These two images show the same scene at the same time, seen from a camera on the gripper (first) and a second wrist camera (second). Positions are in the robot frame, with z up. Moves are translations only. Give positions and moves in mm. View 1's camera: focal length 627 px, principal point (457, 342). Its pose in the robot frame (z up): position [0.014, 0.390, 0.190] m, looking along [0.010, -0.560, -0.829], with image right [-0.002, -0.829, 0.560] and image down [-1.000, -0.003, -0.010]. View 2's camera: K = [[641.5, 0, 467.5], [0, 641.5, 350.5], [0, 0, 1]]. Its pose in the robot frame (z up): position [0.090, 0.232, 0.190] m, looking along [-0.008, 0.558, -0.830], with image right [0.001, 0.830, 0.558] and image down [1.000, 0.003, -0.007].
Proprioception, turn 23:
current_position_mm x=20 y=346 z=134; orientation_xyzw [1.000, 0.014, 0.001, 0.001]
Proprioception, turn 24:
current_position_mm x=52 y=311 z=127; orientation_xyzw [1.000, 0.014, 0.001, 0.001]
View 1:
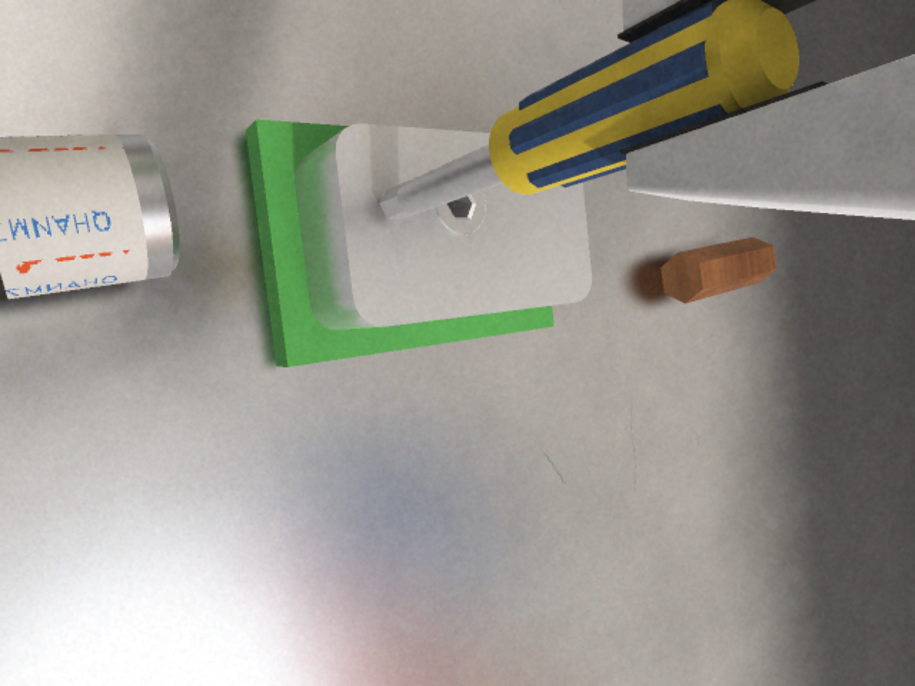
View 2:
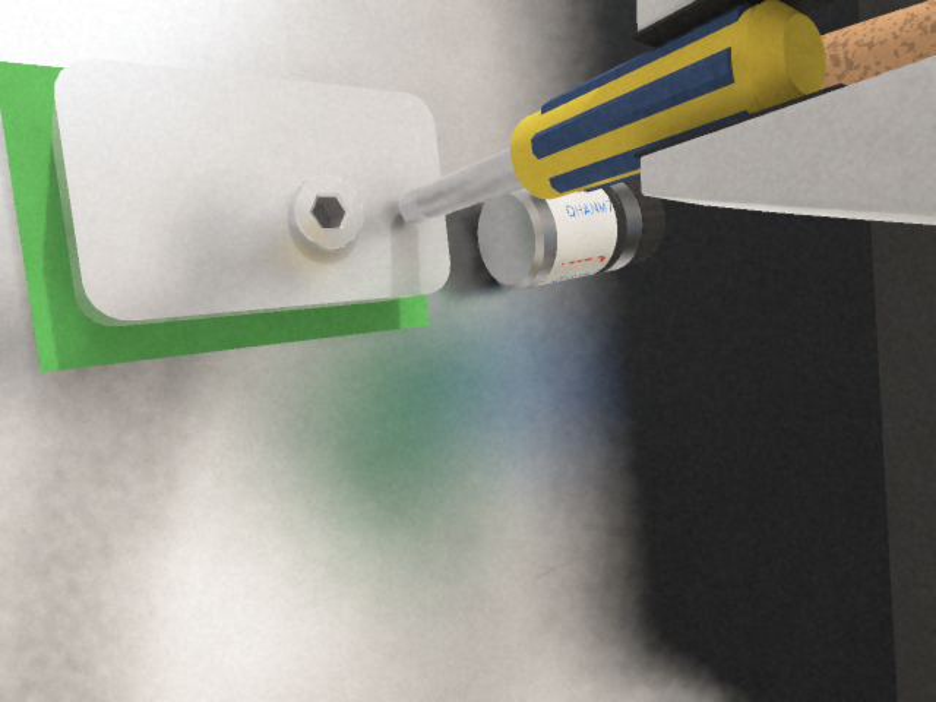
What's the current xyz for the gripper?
x=52 y=311 z=127

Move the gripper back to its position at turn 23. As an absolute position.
x=20 y=346 z=134

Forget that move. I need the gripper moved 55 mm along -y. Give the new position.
x=52 y=256 z=127

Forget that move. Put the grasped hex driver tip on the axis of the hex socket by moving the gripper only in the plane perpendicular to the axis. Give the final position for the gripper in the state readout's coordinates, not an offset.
x=55 y=289 z=127
